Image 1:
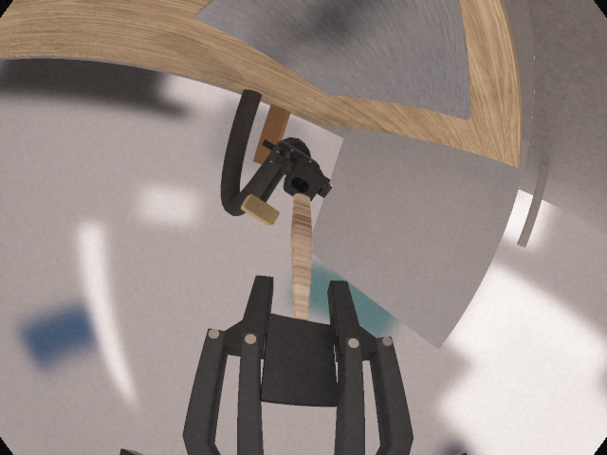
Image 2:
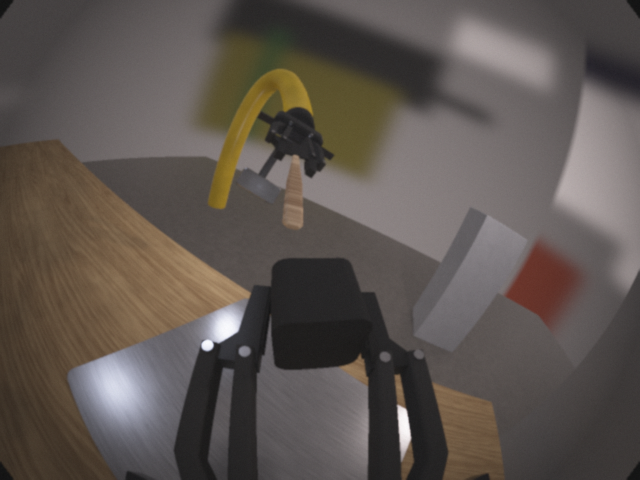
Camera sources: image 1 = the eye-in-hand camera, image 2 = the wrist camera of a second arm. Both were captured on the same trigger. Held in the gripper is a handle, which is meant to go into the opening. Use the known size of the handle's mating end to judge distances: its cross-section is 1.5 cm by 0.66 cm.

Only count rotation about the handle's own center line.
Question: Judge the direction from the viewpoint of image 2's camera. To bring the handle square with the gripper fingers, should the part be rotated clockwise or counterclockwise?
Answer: Clockwise
